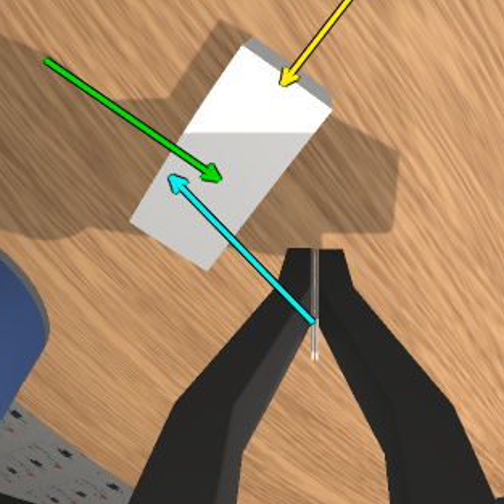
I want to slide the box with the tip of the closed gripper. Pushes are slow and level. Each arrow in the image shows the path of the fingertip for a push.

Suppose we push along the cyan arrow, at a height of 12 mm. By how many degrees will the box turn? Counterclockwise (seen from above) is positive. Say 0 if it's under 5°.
-50
